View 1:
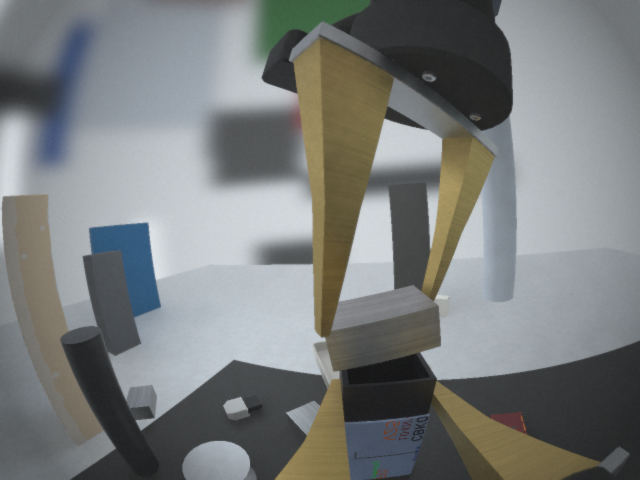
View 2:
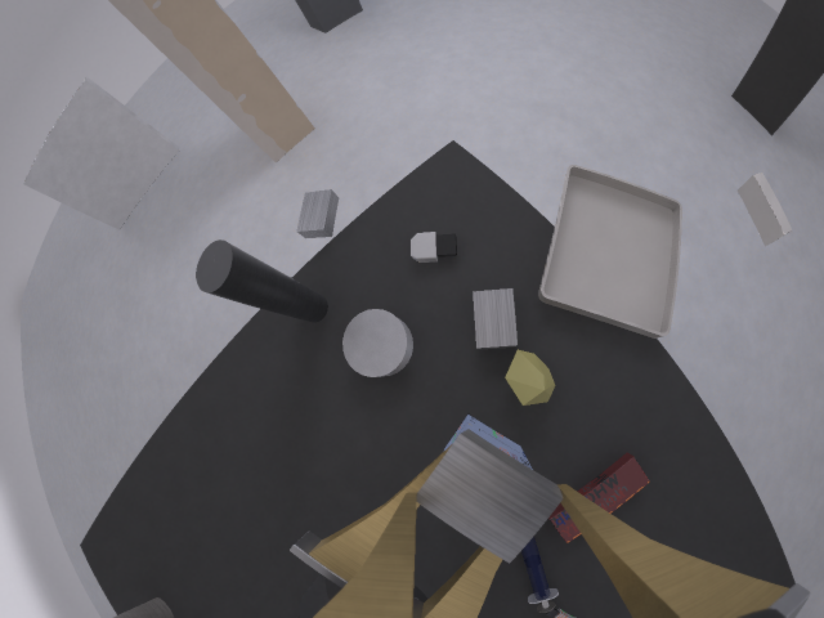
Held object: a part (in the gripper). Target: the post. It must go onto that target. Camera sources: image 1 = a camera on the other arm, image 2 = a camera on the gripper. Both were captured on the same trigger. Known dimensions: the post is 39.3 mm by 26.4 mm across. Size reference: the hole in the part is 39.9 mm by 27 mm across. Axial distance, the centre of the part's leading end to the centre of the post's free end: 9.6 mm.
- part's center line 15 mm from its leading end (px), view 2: (487, 499)

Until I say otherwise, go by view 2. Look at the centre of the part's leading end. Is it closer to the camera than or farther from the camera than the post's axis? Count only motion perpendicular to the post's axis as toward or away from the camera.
closer

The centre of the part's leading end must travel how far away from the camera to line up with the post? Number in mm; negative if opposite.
+5
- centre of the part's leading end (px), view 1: (381, 343)

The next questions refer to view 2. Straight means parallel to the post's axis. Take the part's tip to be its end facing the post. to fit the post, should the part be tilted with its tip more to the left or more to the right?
left

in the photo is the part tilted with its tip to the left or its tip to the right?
right
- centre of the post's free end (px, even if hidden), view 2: (486, 491)

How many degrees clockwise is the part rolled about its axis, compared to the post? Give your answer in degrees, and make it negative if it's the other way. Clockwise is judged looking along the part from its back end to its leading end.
0
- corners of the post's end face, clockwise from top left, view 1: (340, 353), (418, 349), (437, 378), (342, 386)
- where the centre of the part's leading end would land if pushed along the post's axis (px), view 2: (490, 480)

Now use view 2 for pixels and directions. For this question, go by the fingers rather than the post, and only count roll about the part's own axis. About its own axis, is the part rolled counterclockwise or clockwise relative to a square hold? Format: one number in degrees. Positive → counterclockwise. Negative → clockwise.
-33
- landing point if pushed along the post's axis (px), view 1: (379, 360)
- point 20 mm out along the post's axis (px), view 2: (488, 511)
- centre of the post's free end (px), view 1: (385, 366)

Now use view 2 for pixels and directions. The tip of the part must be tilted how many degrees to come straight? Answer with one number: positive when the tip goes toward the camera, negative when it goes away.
+8°

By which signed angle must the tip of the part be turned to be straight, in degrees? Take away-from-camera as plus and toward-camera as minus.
-8°
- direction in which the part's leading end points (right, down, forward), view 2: [0.30, 0.26, 0.92]
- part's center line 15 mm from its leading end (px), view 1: (376, 313)
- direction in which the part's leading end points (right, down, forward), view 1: [0.20, 0.98, 0.08]

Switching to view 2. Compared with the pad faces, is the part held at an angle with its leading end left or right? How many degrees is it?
right, 17°
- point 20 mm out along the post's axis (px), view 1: (389, 327)

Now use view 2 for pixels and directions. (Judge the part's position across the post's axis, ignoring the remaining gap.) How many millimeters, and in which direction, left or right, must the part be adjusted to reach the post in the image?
2 mm, left

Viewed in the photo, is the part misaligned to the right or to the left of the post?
Right
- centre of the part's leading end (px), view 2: (491, 488)

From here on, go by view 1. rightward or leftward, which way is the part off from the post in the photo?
leftward
